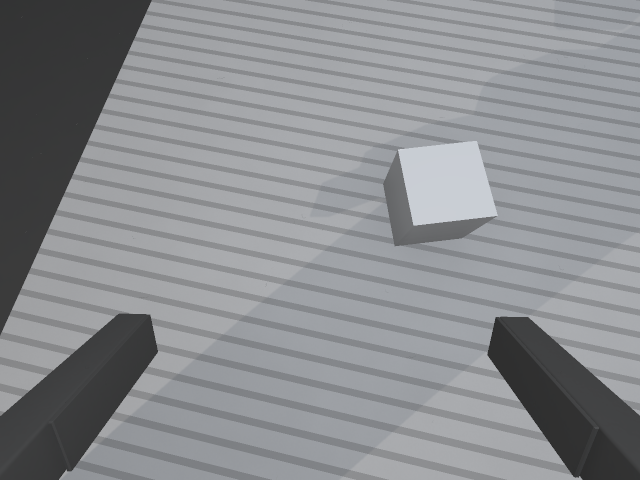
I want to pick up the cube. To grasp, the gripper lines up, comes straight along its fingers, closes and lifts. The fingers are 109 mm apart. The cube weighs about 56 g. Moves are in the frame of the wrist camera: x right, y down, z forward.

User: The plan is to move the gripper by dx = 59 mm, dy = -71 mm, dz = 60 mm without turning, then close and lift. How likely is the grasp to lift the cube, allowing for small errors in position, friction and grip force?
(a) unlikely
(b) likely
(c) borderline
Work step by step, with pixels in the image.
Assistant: Open fingertips: (330, 160) and (543, 161)
Their height above the table: 32 mm
Way in: clear.
The fingers overlap it by 14 mm from their tips.
Width at the pads: 41 mm
Once gripped, the pads press on it about 5° from head-on.
Weight: about 56 g
Center of mass: (432, 197)
The pads can hold that.
Answer: b

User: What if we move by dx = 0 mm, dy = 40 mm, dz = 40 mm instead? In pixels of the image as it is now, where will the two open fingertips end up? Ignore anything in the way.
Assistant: (201, 394) and (442, 397)

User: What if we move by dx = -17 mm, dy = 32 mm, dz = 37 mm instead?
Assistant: (159, 380) and (405, 382)

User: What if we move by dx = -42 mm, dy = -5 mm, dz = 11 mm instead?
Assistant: (53, 309) and (355, 311)

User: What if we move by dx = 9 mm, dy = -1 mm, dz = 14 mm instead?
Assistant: (198, 320) and (495, 323)

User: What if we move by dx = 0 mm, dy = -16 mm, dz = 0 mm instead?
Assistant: (154, 283) and (490, 285)

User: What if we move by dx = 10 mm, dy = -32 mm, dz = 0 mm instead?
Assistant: (186, 235) and (523, 237)

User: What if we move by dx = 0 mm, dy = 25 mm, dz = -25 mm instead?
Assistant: (103, 461) and (544, 466)

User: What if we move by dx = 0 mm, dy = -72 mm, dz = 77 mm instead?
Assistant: (225, 167) and (417, 168)
